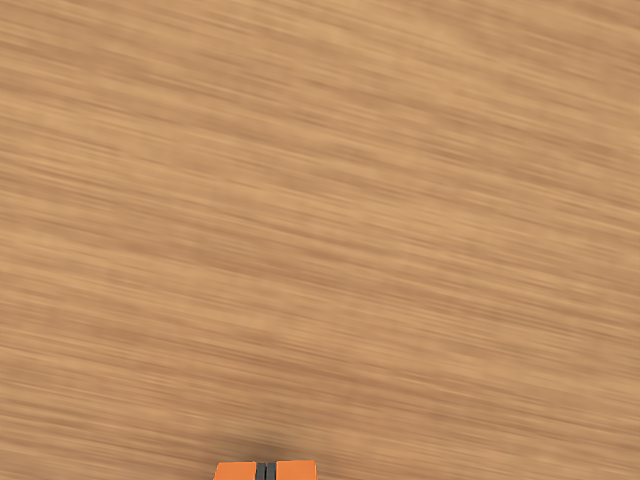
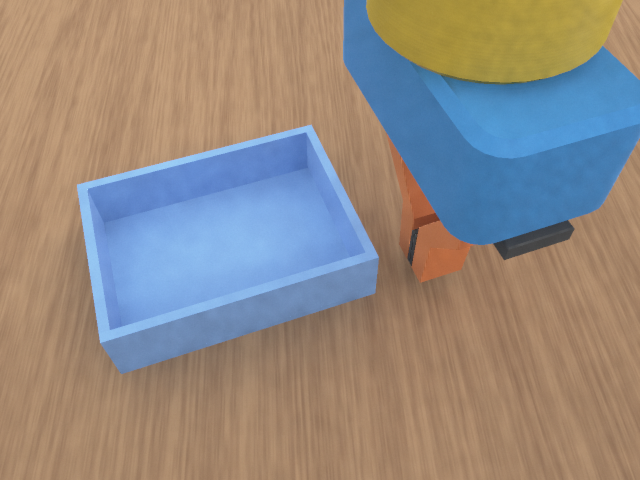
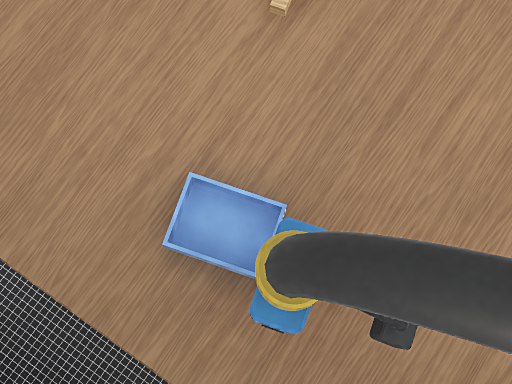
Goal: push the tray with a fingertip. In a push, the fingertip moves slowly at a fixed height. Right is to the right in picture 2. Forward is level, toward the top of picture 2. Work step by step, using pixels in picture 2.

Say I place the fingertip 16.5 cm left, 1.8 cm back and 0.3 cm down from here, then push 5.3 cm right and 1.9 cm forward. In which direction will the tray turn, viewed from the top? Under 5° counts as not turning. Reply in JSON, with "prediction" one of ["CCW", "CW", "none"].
Center of mass: [226, 244]
Path: [38, 300] to [170, 262]
Looking along the push, its line passes 0.1 cm left of the center of mass.
That leaves almost no lever to turn it.
Answer: {"prediction": "none"}
